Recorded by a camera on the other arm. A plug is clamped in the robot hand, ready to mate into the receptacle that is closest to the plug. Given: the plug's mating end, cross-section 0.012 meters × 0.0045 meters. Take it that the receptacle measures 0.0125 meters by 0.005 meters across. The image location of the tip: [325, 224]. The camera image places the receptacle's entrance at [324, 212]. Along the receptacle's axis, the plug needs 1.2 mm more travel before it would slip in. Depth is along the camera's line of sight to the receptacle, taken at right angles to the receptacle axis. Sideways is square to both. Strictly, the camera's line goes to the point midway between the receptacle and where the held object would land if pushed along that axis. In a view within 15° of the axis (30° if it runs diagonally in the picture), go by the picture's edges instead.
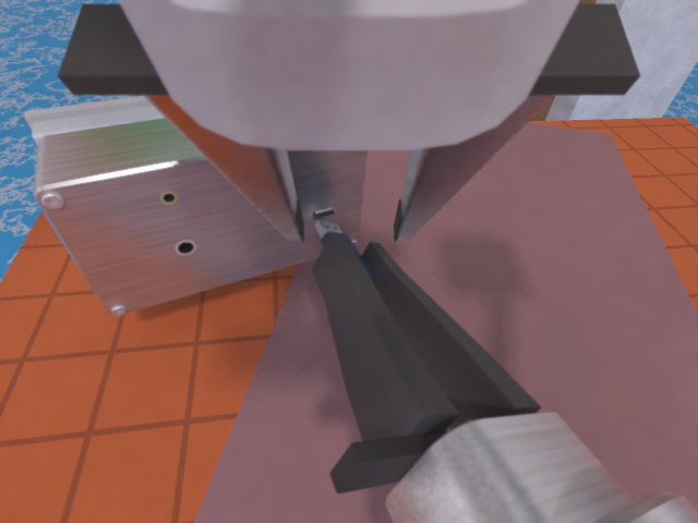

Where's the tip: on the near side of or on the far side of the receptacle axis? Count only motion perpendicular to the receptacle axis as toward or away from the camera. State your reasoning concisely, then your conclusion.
Tip at [325, 224], receptacle at [324, 212]
Gap along the axis ≈ 1.2 mm
Pushed straight in, it lands at [324, 222]
Its miss has a component of 8.6 px to the far side
Scale that way ≈ 1.36 px/mm
Offset = 8.6 / 1.36 = 6.3 mm
=> far side

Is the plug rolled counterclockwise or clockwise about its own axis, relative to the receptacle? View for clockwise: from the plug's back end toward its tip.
clockwise

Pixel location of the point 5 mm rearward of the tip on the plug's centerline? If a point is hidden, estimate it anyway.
[328, 230]

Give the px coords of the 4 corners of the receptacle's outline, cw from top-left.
[312, 212], [335, 206], [335, 213], [312, 219]

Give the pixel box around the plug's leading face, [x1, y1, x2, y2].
[314, 219, 336, 229]

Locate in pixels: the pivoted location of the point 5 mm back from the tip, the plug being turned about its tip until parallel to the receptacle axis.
[328, 230]
